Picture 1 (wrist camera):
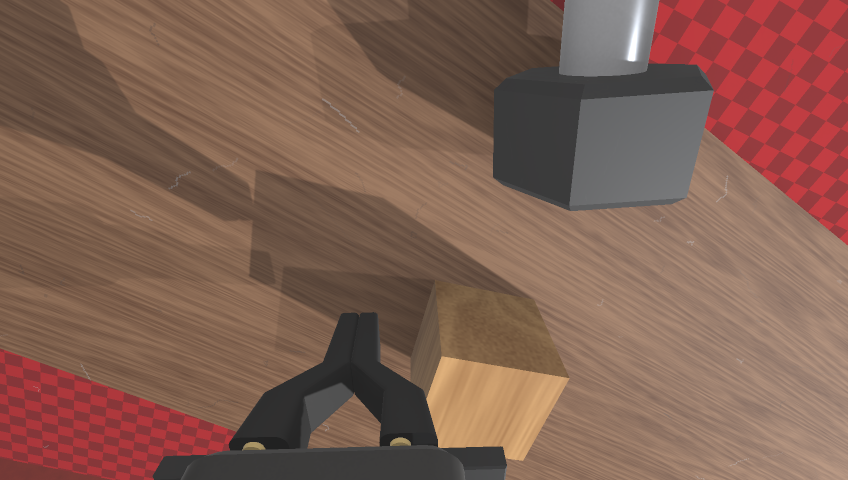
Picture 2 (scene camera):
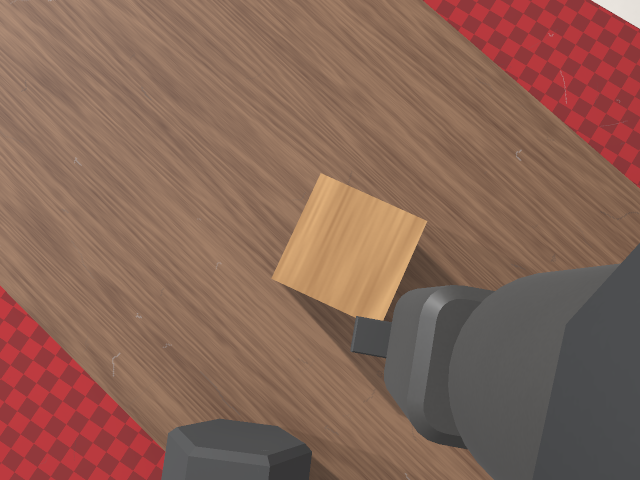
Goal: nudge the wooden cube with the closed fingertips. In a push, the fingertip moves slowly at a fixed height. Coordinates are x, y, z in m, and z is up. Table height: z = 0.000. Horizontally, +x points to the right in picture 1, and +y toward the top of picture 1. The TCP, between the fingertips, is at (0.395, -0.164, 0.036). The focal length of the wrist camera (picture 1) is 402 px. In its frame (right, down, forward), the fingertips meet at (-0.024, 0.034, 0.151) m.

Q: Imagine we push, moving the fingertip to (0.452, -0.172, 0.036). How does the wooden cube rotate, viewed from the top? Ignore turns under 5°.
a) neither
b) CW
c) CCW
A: b

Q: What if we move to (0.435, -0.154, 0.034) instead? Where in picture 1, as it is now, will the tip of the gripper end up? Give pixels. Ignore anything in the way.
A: (466, 302)

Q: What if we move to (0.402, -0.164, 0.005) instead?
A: (383, 284)

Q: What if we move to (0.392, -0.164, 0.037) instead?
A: (351, 333)

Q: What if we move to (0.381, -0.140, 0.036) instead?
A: (315, 275)
